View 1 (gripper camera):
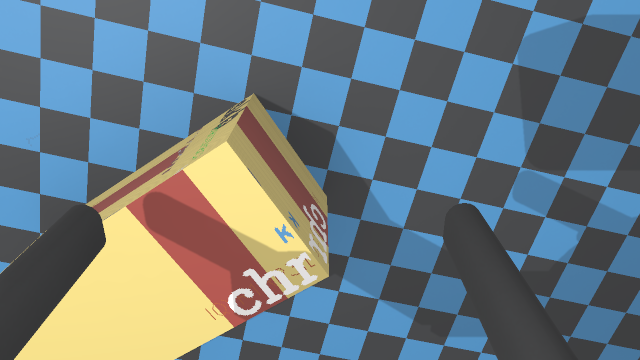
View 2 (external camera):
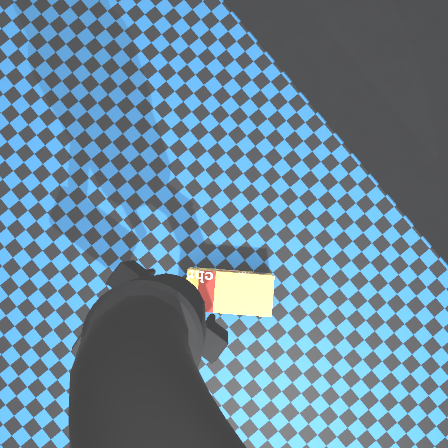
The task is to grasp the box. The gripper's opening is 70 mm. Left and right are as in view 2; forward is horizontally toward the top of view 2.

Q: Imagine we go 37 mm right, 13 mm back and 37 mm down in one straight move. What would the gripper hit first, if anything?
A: The box
